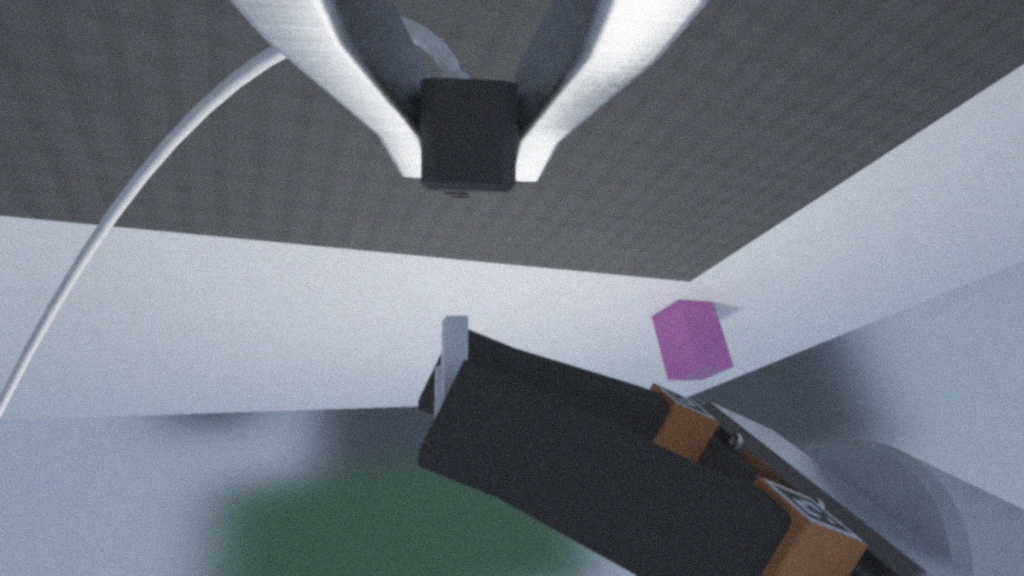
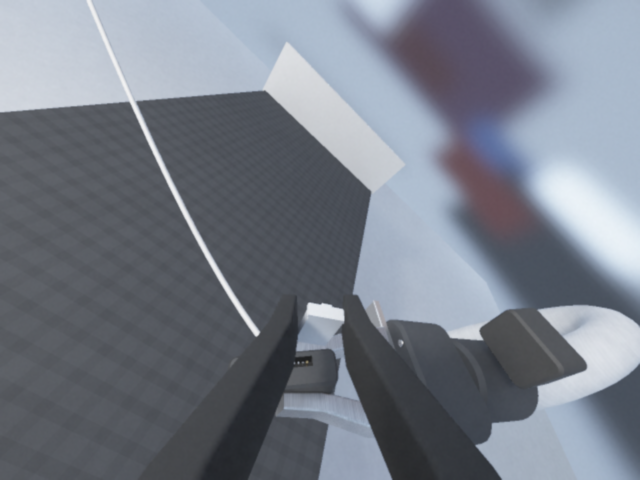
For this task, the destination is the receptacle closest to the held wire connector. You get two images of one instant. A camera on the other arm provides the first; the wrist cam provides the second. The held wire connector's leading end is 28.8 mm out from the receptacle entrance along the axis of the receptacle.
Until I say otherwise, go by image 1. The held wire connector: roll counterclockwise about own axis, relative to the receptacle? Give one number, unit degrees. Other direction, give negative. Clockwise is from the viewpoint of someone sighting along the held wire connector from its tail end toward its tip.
-7

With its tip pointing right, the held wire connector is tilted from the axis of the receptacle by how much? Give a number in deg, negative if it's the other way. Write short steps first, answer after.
Tip at [454, 317]
10 mm back along its center line: [453, 360]
If it were straight, that would be at [454, 359]
The difference has a component of 0.7 px left
At about 4.29 px/mm, that's 0.7 / 4.29 = 0.2 mm
Its tail end leans asin(0.2 / 10) = 1° that way, so its tip points right
Answer: 1

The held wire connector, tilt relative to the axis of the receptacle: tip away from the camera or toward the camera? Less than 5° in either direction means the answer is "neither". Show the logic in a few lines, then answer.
If it were straight, the held wire connector would be seen about 101° from end-on
It's seen about 86° from end-on
Its tail end leans 101 - 86 = 15° toward the camera, so its tip points away from the camera
Answer: Away

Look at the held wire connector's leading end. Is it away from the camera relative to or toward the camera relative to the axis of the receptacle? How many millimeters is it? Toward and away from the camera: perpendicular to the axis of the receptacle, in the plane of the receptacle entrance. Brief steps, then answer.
Image 1: tip at [454, 317], receptacle at [456, 193]
Image 2: tip at [310, 338], receptacle at [298, 361]
Let g be the gap along the axis, d the offset away from image 1's camera, and s the offset to the right in image 1
s ≈ -0.3 mm
In image 1 it looks 28.6 mm out along the axis: 1.0 g + 0.03 d = 28.6
In image 2 it looks 5.5 mm across the axis (right is positive): -1.0 d + 0.01 s = 5.5
Solving: g = 28.8 mm, d = -5.5 mm
Answer: Toward, 5.5 mm
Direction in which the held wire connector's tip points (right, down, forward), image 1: [0.01, -0.99, 0.11]
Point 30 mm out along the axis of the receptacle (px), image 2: [298, 338]
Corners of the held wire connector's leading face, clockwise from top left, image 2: [295, 331], [324, 336], [325, 346], [294, 341]
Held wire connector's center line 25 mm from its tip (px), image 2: [327, 312]
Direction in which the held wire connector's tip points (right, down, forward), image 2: [-0.32, 0.72, 0.61]
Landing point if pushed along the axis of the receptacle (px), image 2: [308, 360]
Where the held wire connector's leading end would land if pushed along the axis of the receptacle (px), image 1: [455, 192]

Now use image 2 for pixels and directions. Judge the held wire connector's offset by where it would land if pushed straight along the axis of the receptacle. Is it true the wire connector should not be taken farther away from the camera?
Yes

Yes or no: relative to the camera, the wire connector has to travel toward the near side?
Yes
